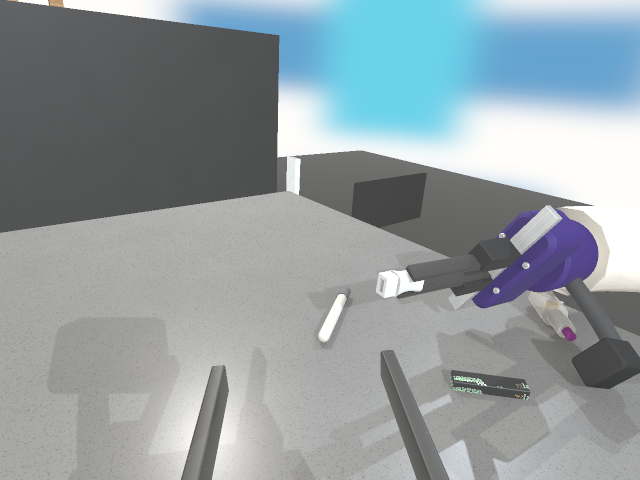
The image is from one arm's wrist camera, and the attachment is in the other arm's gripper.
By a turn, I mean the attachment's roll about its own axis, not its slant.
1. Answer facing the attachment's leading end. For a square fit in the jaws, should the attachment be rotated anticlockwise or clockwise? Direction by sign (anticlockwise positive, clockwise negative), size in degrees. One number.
-30
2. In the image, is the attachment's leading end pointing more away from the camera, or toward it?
toward
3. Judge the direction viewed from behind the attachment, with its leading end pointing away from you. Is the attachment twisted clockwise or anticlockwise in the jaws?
clockwise
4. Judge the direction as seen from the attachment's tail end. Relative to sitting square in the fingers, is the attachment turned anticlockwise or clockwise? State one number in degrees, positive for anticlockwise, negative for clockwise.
-30
